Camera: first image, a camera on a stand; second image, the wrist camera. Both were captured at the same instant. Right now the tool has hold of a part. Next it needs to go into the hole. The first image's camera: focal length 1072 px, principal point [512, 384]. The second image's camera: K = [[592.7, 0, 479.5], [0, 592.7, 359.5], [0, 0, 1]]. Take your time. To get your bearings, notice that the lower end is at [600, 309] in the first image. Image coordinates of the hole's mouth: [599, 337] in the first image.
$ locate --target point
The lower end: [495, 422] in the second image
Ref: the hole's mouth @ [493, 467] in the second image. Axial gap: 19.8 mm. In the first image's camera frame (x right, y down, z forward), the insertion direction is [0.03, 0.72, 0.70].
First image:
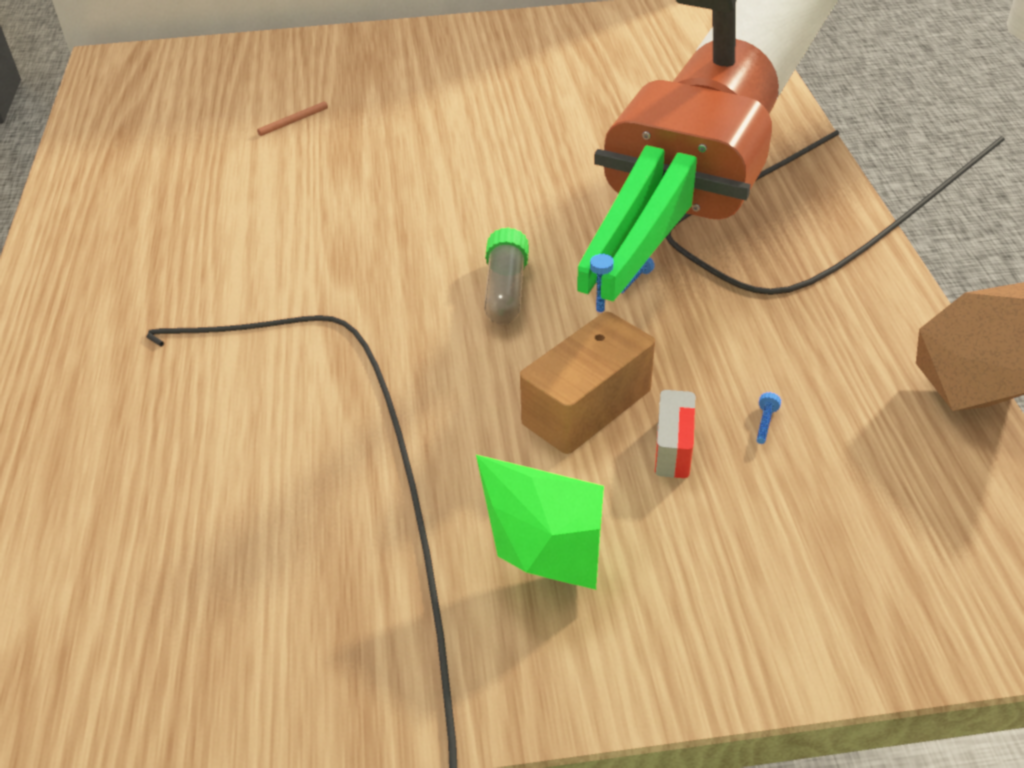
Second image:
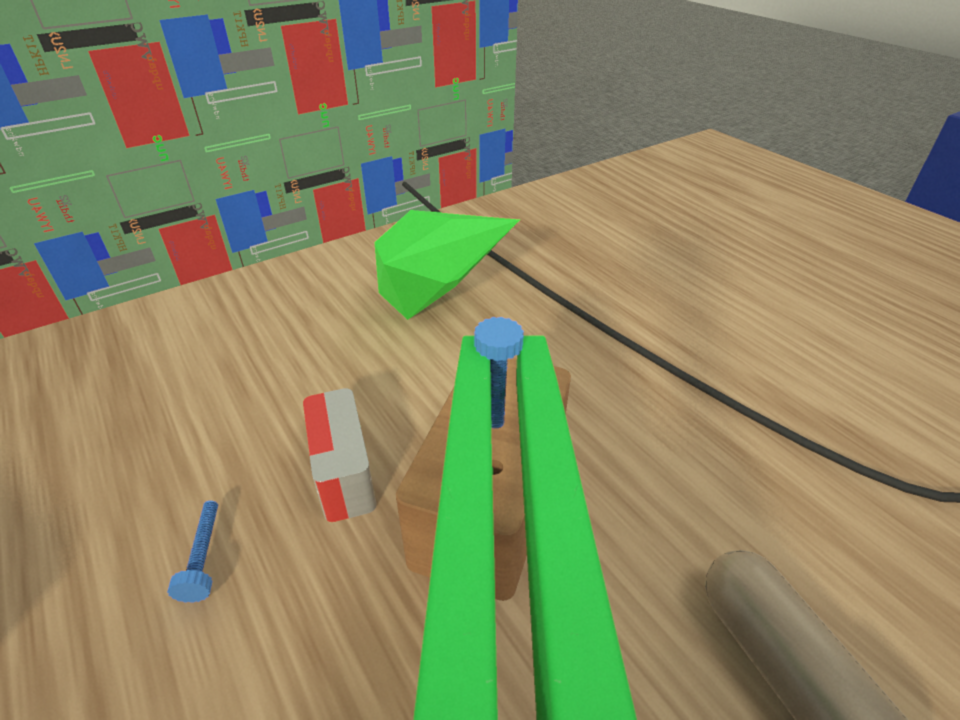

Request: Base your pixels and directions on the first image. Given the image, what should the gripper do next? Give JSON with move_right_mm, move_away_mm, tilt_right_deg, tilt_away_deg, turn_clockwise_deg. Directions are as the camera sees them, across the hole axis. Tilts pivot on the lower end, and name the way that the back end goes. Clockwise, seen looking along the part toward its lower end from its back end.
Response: {"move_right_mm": 0.1, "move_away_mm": -0.2, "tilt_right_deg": 0, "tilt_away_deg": -1, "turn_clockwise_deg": 0}
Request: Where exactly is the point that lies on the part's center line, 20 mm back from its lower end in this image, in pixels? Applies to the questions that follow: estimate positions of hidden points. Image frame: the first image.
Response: [601, 280]
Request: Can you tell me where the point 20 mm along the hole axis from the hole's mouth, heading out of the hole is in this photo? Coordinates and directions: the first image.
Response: [600, 309]
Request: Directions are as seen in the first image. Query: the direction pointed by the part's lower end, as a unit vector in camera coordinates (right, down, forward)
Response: [0.03, 0.72, 0.69]
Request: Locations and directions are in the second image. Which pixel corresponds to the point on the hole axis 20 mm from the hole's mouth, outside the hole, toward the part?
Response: [494, 421]
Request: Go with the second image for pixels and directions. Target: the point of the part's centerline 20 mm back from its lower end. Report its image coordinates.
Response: [497, 369]
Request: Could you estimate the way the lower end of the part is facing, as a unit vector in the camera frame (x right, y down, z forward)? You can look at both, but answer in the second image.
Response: [-0.01, 0.75, 0.66]
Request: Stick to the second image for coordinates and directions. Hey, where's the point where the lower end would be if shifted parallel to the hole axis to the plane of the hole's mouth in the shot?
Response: [494, 467]
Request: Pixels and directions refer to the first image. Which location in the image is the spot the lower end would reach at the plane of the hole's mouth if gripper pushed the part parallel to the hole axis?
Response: [599, 337]
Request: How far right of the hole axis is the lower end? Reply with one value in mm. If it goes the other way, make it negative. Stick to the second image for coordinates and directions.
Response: 0.2
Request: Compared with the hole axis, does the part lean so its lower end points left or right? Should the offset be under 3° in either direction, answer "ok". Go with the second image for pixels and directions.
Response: ok
